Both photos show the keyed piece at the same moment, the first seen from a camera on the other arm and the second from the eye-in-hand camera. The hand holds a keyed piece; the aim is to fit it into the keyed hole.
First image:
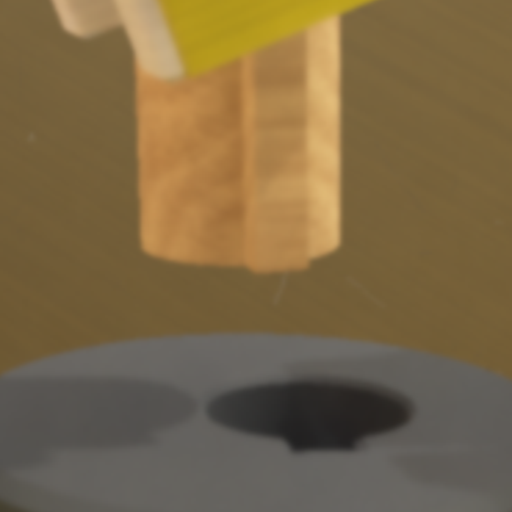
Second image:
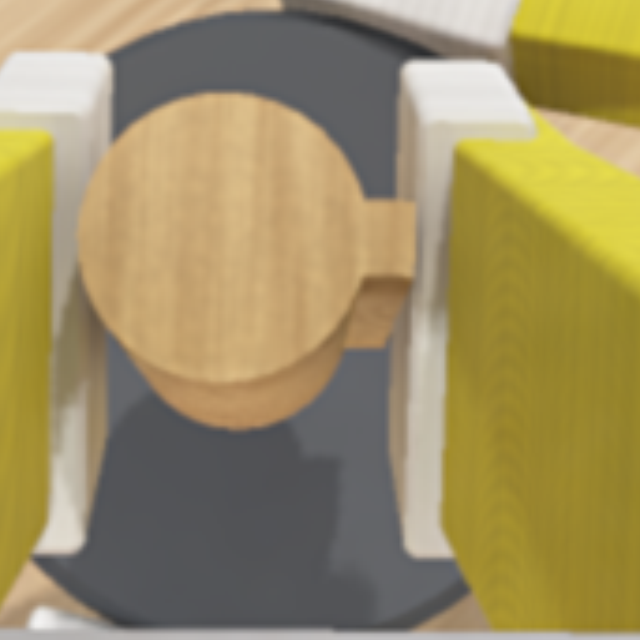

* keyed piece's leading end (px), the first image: [240, 243]
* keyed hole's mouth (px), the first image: [307, 405]
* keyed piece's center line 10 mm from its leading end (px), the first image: [238, 117]
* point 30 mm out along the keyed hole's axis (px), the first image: [319, 35]
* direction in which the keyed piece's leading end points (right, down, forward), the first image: [0.00, 0.96, 0.28]
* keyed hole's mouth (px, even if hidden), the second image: [262, 270]
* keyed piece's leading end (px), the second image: [239, 318]
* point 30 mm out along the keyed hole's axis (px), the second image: [264, 201]
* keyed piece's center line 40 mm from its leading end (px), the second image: [225, 247]
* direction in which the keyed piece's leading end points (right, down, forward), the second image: [-0.05, 0.21, 0.98]
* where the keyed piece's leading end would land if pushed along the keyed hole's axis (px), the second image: [240, 341]
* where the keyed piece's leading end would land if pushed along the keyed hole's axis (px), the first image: [237, 405]
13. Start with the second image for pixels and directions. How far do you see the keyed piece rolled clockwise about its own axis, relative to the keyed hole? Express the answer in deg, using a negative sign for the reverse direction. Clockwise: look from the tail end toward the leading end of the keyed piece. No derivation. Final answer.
-12
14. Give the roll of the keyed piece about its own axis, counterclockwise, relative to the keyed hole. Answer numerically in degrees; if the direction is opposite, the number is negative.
12
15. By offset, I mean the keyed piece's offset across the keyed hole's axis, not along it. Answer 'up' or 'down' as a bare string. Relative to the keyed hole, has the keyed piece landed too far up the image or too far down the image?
down
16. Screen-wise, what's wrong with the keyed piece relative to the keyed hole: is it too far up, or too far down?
It's too far down on the screen.
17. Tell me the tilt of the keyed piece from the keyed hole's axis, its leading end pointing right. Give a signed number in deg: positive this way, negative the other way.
1
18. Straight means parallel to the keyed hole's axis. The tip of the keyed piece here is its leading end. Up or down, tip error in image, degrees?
Up 2°
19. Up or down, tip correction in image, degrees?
Down 2°
